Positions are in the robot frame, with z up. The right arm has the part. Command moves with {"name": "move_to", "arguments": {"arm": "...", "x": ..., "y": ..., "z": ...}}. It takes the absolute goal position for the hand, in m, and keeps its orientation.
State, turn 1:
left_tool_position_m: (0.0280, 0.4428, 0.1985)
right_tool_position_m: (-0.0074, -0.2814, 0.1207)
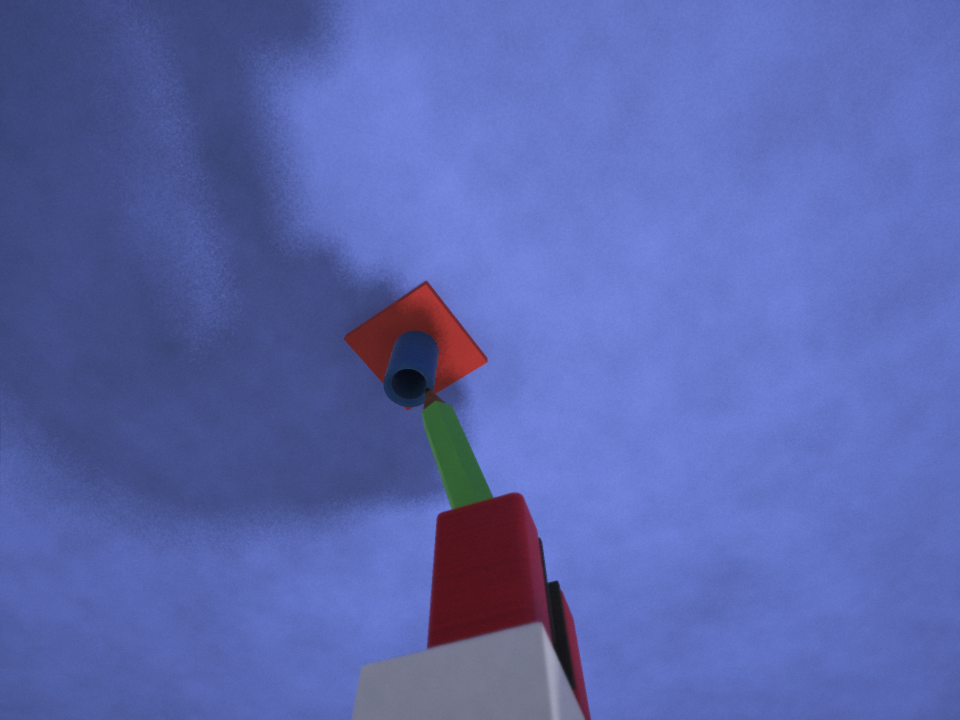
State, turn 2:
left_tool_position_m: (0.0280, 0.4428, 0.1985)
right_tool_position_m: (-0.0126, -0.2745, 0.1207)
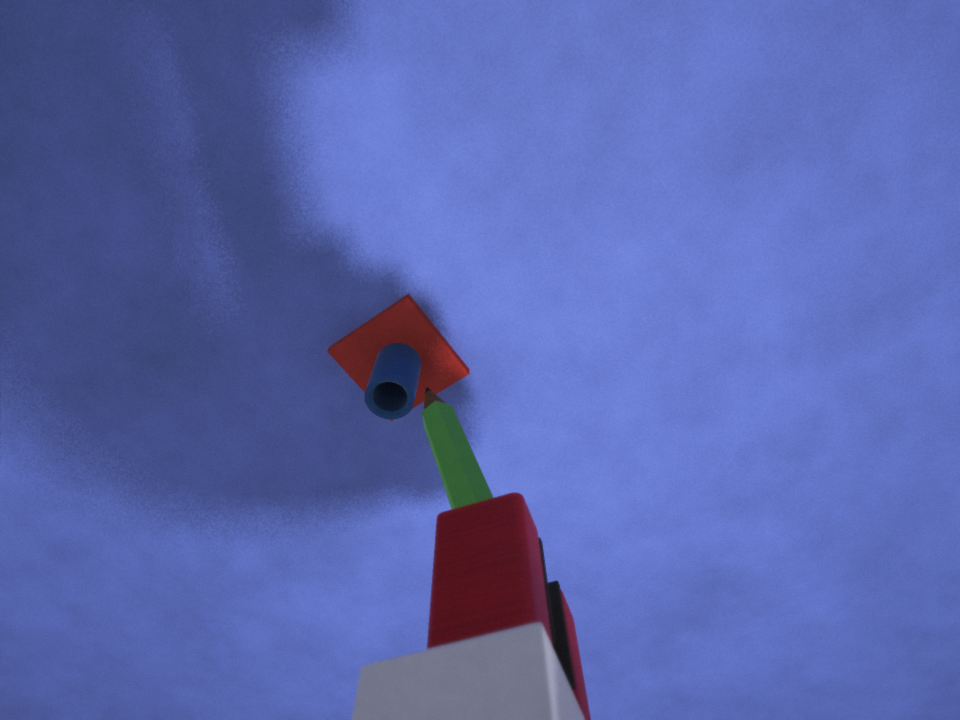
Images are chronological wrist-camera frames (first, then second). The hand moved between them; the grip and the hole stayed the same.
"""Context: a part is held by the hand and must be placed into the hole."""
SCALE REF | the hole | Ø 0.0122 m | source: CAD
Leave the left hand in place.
{"name": "move_to", "arguments": {"arm": "left", "x": 0.0280, "y": 0.4428, "z": 0.1985}}
